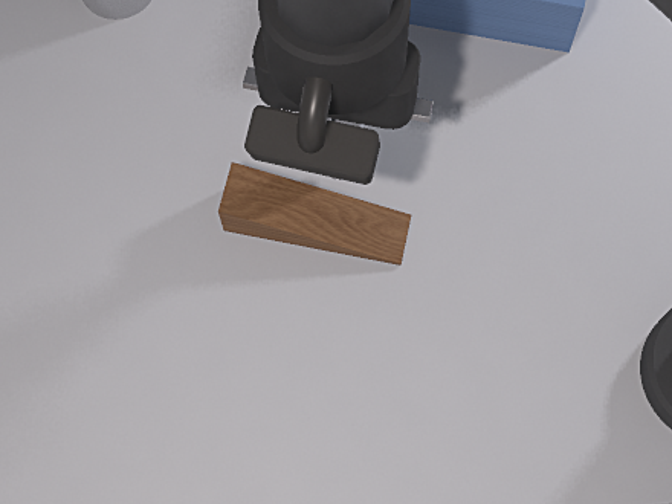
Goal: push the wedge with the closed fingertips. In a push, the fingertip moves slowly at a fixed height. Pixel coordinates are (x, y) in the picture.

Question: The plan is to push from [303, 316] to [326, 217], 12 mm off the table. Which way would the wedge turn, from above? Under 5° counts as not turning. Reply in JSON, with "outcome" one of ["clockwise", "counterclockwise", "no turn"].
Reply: {"outcome": "counterclockwise"}

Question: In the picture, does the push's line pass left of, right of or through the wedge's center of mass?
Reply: Right of it

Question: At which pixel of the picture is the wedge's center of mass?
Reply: [292, 212]

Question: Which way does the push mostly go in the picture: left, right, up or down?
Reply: up
